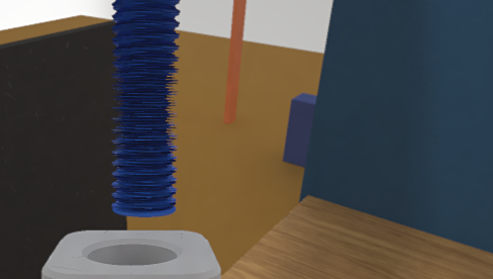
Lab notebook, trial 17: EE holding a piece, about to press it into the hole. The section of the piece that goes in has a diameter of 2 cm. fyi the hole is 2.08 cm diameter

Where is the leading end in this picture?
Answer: (144, 211)
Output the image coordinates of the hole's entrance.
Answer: (132, 250)
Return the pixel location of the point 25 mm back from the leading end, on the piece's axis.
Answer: (144, 127)
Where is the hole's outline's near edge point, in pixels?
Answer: (131, 263)
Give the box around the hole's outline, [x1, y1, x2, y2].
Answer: [87, 239, 177, 263]
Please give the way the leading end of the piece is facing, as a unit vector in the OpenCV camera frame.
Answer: [-0.01, 0.99, 0.16]
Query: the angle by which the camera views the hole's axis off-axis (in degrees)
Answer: 74 degrees
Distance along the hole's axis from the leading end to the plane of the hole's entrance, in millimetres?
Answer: 1.9 mm
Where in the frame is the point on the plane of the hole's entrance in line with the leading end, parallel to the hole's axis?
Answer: (144, 217)
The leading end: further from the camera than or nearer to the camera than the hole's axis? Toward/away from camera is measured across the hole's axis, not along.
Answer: Further
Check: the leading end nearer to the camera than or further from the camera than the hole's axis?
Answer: Further
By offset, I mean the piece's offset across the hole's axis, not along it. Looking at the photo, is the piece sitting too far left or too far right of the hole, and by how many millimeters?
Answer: Too far right, 3.1 mm
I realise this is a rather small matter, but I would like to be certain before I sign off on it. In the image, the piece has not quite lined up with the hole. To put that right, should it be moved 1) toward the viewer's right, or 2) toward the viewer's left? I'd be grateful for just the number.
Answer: 2
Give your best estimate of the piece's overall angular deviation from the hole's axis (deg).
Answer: 1 degree
